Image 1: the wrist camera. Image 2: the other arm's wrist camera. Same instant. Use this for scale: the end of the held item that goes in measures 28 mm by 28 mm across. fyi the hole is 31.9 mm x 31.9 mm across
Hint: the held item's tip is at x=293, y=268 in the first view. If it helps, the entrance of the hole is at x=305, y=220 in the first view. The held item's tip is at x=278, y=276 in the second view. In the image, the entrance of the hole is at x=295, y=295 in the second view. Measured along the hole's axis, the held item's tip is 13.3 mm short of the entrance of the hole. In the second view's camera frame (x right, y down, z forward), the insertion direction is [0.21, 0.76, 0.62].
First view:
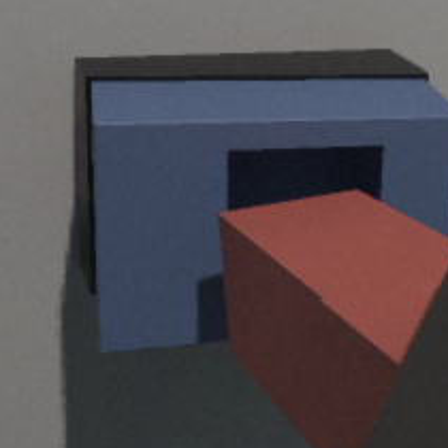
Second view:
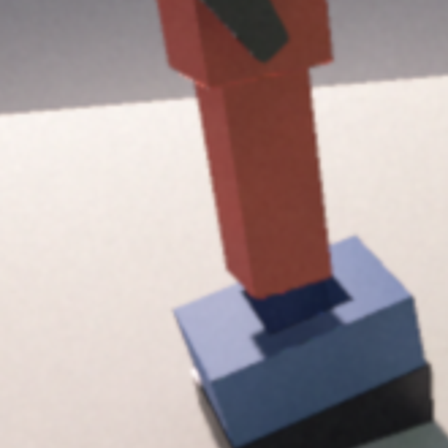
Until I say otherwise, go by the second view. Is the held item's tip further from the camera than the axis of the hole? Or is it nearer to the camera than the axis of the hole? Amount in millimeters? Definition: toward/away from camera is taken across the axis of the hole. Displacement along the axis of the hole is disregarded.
5.5 mm nearer
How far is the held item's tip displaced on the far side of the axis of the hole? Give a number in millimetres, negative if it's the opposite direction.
-5.5
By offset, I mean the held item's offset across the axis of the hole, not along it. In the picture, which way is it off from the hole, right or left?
left
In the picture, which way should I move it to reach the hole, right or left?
right
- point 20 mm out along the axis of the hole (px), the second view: x=282, y=248
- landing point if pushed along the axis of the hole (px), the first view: x=281, y=241
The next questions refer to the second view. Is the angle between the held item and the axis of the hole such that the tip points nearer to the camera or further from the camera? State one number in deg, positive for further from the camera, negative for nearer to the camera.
-9
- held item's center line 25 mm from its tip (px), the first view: x=340, y=305
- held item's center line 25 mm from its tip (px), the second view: x=268, y=206
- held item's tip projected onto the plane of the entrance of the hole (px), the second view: x=287, y=306
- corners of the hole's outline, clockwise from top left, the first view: x=227, y=150, x=383, y=145, x=376, y=283, x=225, y=295
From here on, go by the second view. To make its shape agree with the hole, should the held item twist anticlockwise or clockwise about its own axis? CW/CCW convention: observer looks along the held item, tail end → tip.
clockwise
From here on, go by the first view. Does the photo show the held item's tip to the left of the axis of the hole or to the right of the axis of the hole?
left
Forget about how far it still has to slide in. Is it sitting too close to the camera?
No
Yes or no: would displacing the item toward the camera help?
Yes
